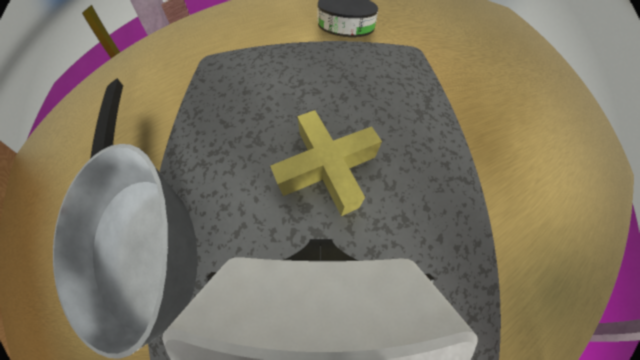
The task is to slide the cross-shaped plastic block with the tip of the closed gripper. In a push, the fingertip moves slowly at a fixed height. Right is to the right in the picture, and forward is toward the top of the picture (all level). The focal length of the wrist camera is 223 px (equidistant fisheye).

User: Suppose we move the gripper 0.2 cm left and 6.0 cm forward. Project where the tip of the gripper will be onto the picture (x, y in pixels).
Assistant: (317, 160)

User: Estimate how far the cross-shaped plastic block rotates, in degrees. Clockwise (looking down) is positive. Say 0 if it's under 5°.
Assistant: 11
